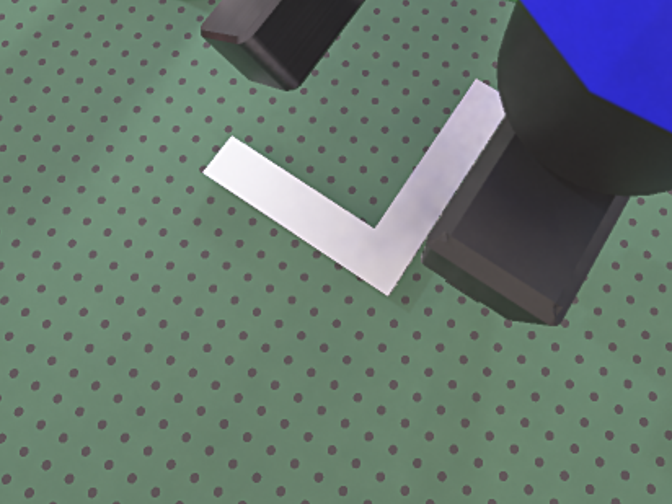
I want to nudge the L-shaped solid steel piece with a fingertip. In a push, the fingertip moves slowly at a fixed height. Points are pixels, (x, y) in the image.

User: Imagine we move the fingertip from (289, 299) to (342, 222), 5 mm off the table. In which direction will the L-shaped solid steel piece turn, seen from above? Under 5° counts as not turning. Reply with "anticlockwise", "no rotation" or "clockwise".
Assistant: no rotation
